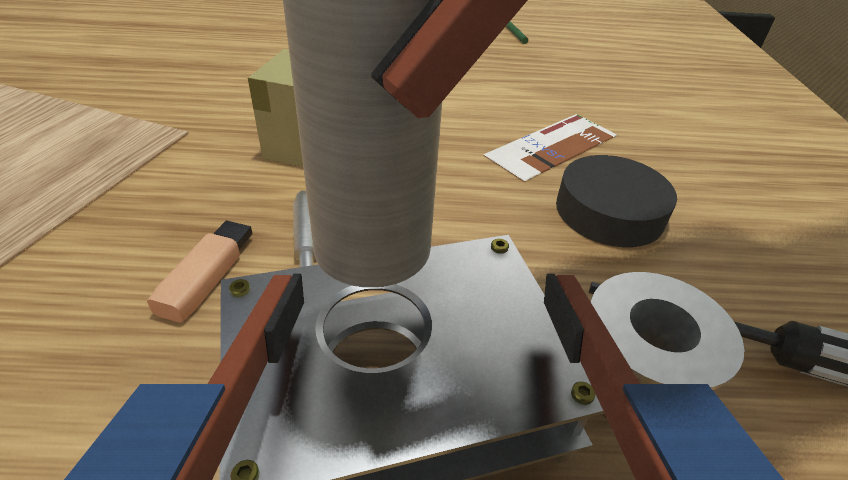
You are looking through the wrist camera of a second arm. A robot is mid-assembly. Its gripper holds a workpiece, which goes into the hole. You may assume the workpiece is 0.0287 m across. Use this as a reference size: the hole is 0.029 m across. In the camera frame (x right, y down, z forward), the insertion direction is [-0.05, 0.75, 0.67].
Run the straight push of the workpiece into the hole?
Yes. It's lined up and straight, so push it straight in.
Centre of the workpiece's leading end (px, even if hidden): (372,251)
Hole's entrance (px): (374,323)
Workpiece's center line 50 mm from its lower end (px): (368,54)
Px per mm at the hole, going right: 3.5
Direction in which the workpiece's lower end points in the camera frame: [-0.05, 0.74, 0.67]
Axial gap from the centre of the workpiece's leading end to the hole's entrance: 28.2 mm
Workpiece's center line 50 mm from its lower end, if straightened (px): (368,54)
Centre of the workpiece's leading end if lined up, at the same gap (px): (372,251)
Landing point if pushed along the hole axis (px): (374,323)
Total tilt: 0.2 deg
